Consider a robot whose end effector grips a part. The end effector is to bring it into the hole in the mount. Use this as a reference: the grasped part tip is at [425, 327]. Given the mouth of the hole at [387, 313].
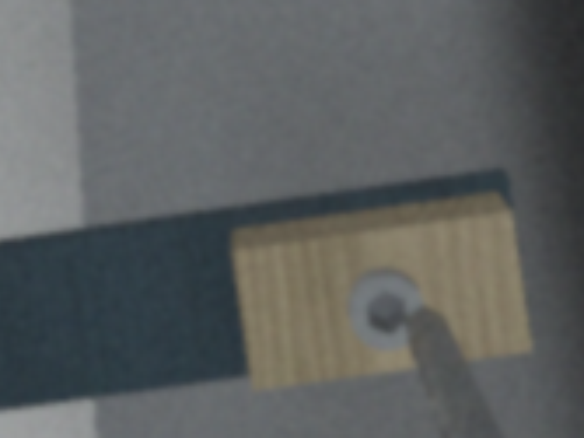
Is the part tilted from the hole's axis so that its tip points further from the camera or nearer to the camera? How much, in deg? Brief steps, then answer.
Tip at [425, 327]
30 mm back along its center line: [448, 381]
If it were straight, that would be at [449, 389]
The difference has a component of 7.8 px nearer to the camera
At about 6.49 px/mm, that's 7.8 / 6.49 = 1.2 mm
Its rear end leans asin(1.2 / 30) = 2° that way, so its tip points further from the camera
=> Further, 2°

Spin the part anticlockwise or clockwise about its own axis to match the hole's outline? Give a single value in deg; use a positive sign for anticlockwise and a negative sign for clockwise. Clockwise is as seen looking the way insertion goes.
3
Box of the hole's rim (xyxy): [367, 291, 407, 334]
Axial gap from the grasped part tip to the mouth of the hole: 12.7 mm
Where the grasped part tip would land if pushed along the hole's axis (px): [416, 304]
